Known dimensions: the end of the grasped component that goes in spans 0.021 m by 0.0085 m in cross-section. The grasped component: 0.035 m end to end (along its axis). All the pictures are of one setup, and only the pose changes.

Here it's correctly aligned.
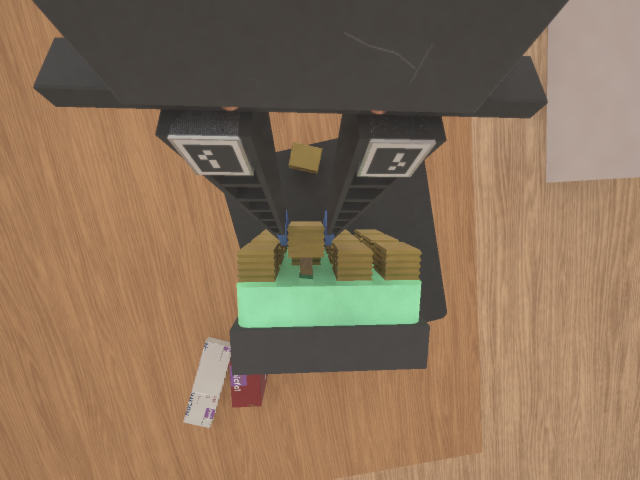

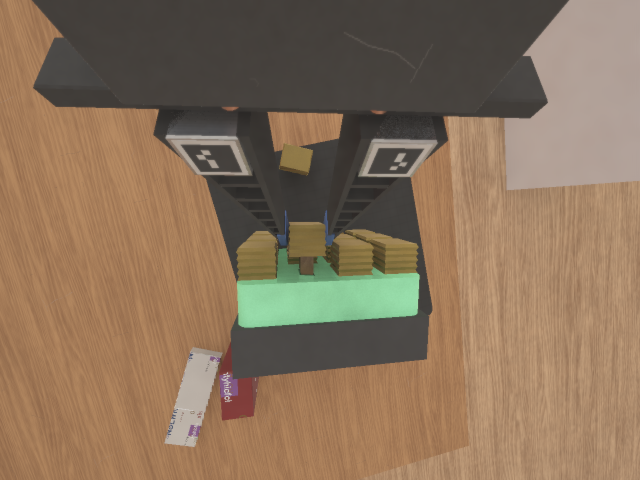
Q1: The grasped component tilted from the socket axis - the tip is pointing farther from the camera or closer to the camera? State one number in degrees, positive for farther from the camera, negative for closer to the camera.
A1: 0.0
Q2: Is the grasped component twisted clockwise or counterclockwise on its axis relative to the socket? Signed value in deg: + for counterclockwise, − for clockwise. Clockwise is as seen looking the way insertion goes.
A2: 0.0
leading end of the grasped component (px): [305, 271]
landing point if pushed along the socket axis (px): [305, 271]
